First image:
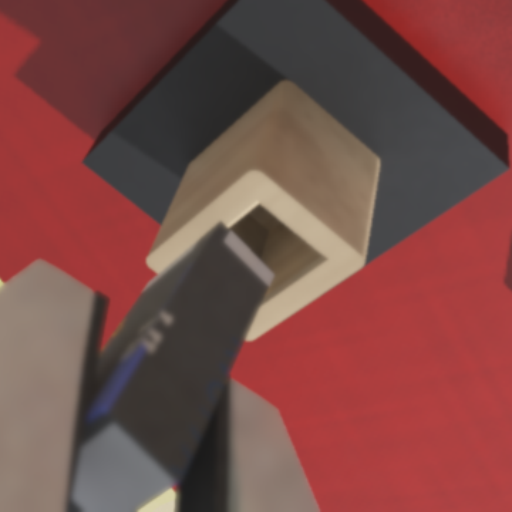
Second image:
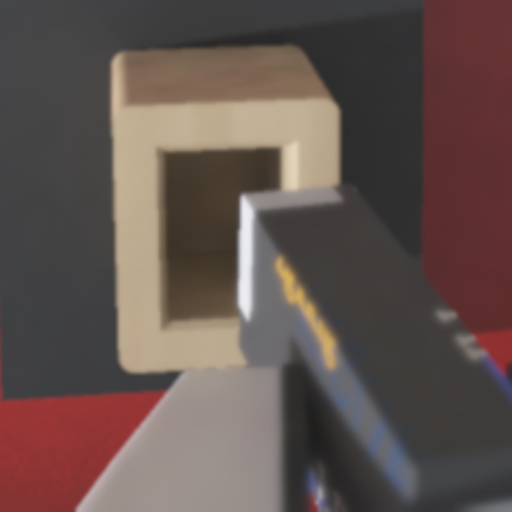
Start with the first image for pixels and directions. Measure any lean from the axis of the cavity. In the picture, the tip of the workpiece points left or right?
right
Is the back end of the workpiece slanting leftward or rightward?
It slants leftward.
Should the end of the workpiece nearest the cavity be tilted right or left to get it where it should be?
left
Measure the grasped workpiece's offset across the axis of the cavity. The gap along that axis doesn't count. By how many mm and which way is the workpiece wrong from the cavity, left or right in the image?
5 mm left
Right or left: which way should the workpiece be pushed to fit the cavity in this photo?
It should be pushed to the right.
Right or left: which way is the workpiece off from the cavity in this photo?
It's off to the left.
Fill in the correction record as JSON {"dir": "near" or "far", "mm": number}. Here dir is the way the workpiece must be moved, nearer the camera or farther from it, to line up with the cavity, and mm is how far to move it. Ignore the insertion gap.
{"dir": "far", "mm": 2}
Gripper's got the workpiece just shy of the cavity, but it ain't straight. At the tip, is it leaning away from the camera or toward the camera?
Away
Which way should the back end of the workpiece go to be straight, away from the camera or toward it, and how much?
Away from the camera, 12 degrees.
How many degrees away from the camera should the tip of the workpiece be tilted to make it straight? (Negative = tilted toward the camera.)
-12°
